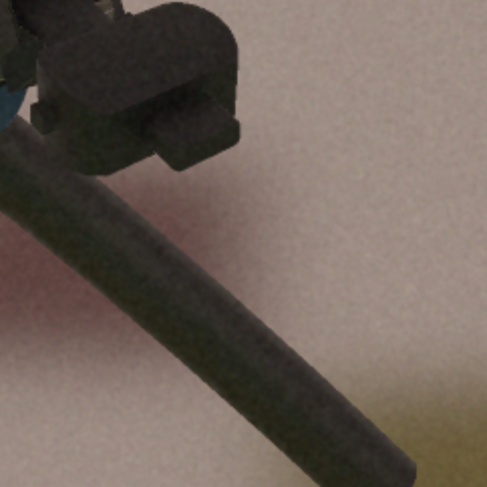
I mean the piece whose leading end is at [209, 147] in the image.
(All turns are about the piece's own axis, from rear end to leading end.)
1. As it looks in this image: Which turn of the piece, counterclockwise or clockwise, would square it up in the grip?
clockwise
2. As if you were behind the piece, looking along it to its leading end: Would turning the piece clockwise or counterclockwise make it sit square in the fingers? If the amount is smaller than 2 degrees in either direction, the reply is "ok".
counterclockwise
